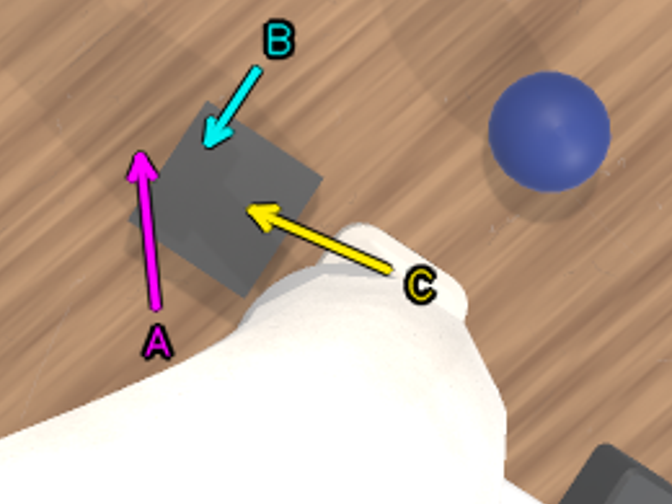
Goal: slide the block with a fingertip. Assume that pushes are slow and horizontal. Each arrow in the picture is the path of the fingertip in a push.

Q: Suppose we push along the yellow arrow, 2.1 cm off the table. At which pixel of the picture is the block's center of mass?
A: [226, 197]

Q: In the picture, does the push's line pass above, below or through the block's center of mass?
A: Through it

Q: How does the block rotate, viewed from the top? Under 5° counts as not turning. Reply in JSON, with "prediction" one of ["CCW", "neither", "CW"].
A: {"prediction": "neither"}
